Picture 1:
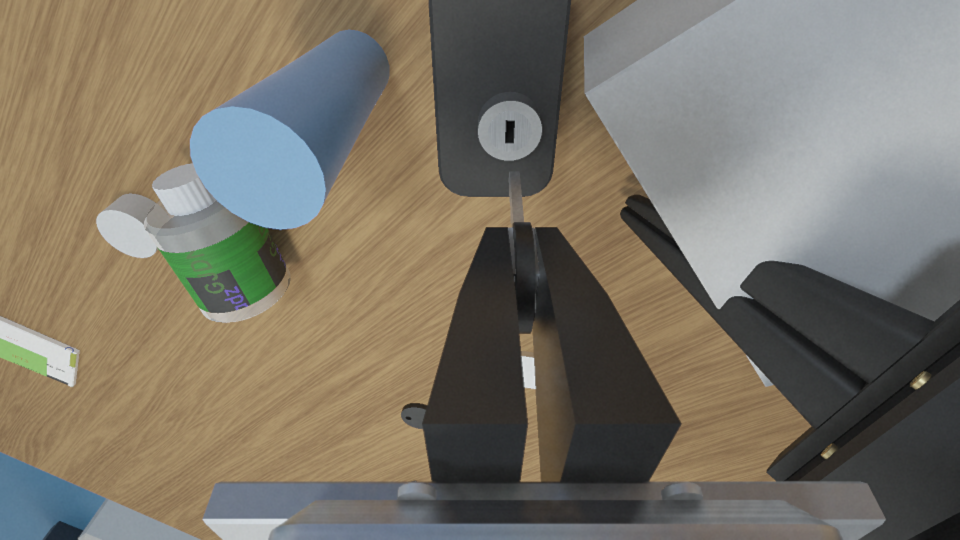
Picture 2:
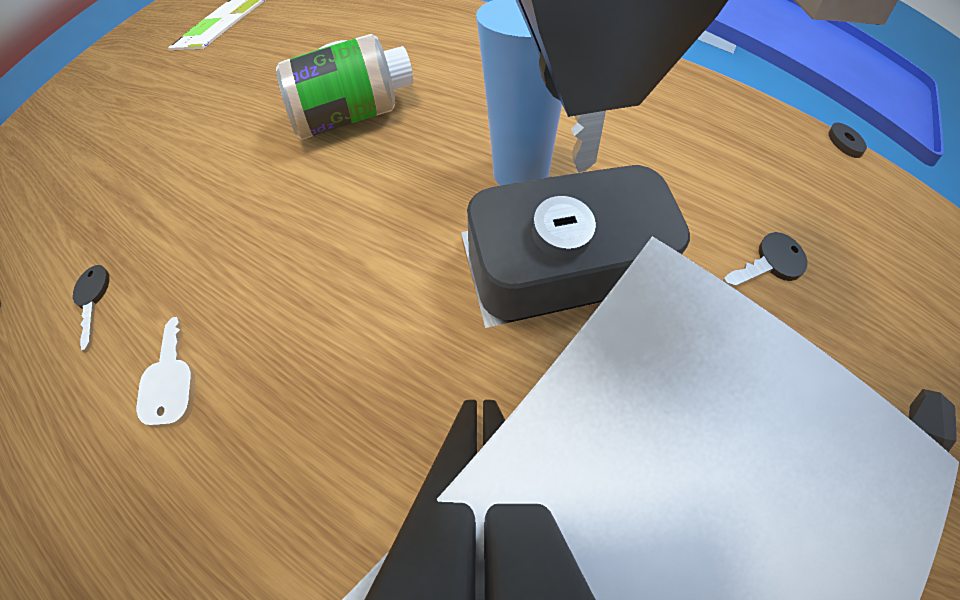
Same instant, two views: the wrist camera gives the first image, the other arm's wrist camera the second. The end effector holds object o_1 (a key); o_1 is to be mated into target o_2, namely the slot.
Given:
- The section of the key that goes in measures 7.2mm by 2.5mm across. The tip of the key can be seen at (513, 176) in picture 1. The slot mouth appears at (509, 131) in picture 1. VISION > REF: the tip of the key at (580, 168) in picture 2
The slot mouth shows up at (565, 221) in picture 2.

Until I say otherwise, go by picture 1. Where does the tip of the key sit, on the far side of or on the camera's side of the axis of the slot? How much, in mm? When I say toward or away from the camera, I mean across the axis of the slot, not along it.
Camera's side, 0.1 mm
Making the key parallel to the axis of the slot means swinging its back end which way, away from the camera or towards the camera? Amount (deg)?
Towards, 4.8°
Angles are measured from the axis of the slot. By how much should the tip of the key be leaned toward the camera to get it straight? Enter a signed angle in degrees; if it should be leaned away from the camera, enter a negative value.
-4.8°
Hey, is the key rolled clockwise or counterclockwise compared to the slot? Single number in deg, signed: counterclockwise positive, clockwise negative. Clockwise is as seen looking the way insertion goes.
0.0
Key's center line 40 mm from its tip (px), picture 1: (522, 287)
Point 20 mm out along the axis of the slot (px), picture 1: (512, 164)
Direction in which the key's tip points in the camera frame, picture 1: [0.00, -0.72, 0.70]
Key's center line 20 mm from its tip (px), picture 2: (588, 116)
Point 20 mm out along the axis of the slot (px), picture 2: (576, 182)
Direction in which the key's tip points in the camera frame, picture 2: [0.08, 0.37, 0.93]
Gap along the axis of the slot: 26.2 mm
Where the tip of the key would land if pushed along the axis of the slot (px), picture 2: (565, 221)
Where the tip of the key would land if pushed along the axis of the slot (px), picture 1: (509, 131)
